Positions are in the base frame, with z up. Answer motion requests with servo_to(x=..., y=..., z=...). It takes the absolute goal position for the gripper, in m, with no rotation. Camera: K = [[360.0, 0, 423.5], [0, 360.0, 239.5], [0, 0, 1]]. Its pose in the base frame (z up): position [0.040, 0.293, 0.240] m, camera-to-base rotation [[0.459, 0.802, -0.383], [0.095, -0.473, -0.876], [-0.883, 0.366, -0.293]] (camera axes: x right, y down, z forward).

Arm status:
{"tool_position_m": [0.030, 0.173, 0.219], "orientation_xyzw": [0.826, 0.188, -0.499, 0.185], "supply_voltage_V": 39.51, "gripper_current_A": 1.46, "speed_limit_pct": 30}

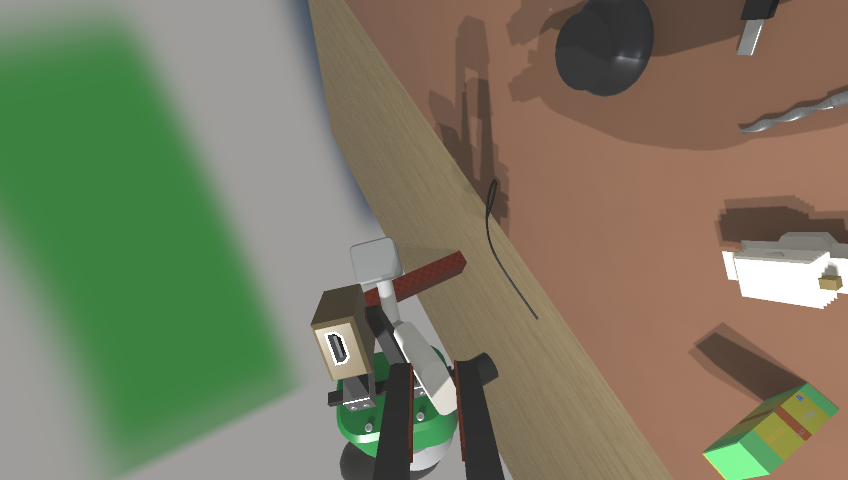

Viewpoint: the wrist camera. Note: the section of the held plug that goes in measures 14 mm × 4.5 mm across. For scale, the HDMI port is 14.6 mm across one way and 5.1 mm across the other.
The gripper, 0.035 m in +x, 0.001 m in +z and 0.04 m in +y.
servo_to(x=0.065, y=0.213, z=0.220)
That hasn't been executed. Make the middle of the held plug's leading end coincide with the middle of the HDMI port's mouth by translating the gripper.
servo_to(x=0.020, y=0.159, z=0.245)
